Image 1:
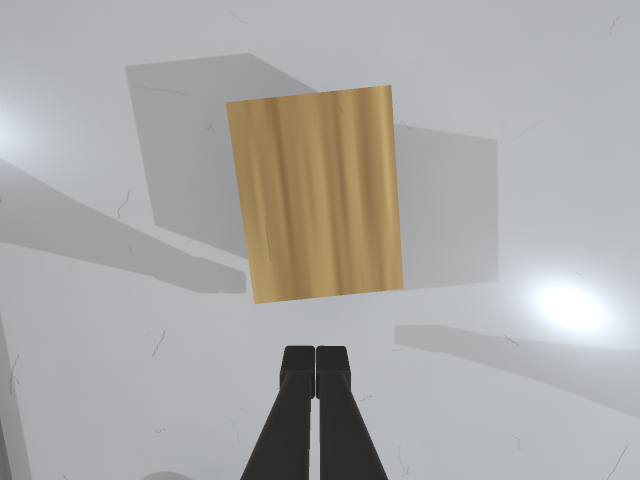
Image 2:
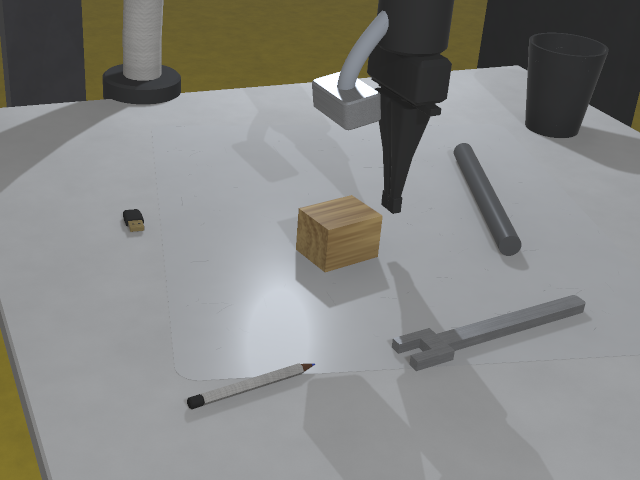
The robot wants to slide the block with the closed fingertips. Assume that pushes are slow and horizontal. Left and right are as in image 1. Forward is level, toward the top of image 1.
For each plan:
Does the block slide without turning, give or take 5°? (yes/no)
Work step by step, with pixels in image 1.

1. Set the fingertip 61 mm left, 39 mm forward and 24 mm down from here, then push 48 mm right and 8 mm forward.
Center of mass: (318, 198)
Path: (151, 226) to (281, 204)
The line of the push goes through the center of mass.
That leaves almost no lever to turn it.
Answer: yes
